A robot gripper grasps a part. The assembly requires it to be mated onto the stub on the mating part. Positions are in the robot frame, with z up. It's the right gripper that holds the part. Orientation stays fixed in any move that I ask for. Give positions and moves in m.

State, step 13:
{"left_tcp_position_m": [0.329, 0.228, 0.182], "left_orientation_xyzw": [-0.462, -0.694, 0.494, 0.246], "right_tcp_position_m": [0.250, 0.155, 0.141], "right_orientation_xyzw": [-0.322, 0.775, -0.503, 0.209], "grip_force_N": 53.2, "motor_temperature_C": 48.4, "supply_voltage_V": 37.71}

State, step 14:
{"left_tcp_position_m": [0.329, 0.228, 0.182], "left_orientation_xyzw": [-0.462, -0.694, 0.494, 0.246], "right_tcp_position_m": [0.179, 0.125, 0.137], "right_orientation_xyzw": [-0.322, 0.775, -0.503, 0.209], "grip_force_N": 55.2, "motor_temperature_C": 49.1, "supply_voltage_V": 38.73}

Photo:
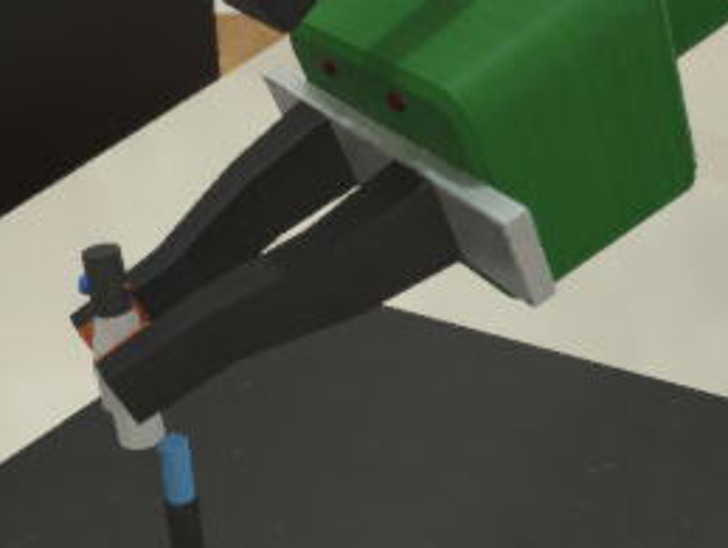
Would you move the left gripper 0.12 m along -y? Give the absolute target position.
[0.329, 0.108, 0.182]
